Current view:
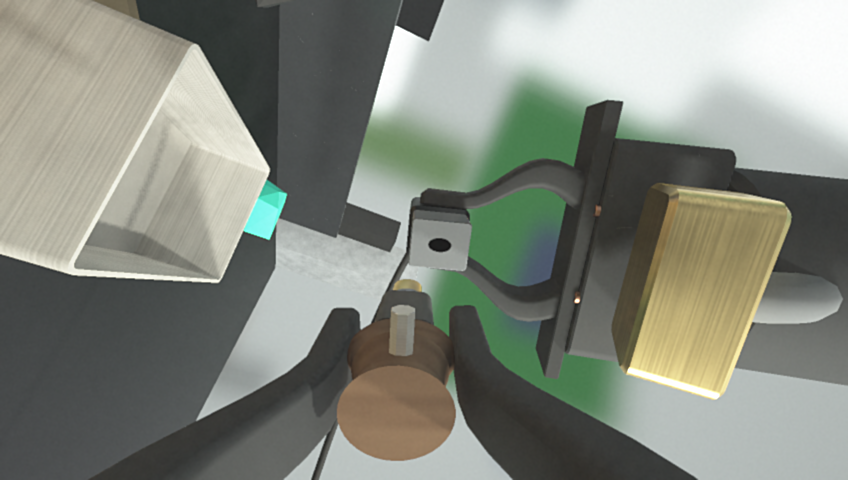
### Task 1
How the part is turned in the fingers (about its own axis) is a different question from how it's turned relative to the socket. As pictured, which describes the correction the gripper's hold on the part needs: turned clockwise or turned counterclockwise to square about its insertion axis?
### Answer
It needs to be turned counterclockwise.
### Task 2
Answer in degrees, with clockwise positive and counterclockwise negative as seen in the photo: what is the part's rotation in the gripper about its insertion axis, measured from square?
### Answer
+4°
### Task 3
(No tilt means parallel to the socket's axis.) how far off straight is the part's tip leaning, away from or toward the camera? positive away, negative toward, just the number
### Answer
+5°
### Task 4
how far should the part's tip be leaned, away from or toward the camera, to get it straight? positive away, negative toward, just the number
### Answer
-5°
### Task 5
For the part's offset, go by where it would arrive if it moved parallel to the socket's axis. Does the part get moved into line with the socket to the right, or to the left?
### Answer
right
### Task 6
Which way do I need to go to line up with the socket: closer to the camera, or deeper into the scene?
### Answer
Closer to the camera.
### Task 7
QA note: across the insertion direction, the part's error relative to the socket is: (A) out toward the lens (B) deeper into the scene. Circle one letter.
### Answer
B
